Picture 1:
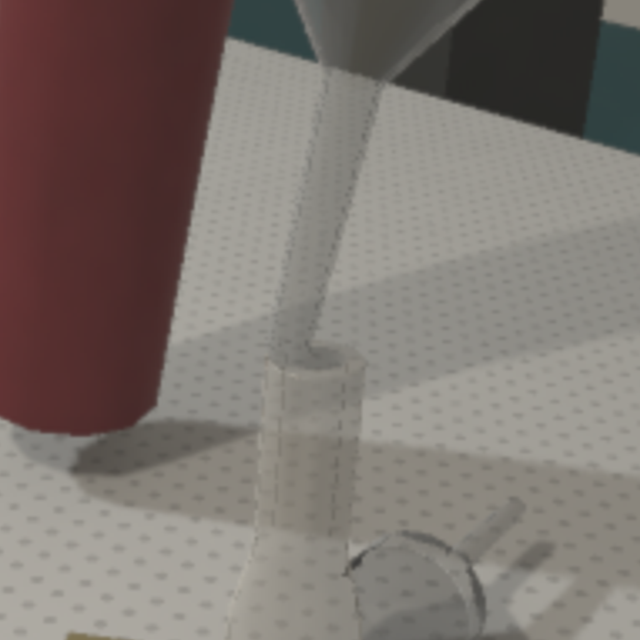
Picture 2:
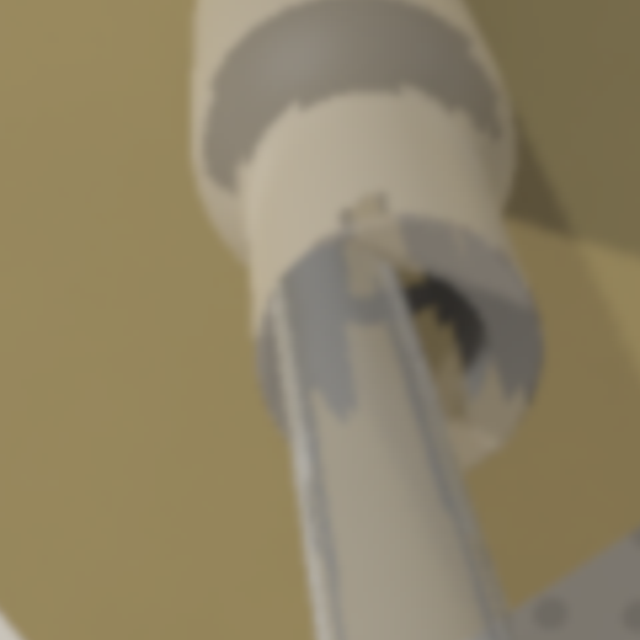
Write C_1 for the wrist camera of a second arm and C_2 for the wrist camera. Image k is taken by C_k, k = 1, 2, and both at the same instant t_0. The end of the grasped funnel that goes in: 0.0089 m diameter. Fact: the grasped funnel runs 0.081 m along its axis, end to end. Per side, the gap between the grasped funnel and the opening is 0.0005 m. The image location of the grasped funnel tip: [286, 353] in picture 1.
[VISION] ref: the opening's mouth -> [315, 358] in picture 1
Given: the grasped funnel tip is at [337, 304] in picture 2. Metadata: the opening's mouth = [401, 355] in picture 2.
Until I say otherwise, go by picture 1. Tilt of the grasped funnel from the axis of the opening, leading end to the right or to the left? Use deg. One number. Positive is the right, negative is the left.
-9

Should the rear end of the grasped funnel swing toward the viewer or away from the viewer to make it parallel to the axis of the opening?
Away

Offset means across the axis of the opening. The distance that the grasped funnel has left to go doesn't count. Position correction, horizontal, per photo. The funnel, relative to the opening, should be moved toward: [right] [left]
Right

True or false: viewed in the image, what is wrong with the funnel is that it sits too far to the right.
False
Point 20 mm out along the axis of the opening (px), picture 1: [325, 236]
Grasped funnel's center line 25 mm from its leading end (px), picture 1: [322, 206]
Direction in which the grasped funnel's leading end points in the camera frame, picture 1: [-0.16, 0.81, 0.56]
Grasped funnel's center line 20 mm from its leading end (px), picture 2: [379, 481]
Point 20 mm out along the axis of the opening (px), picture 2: [428, 479]
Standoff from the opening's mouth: 1 mm
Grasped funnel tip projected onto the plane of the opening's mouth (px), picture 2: [337, 300]
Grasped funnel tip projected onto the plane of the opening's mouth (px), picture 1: [285, 357]
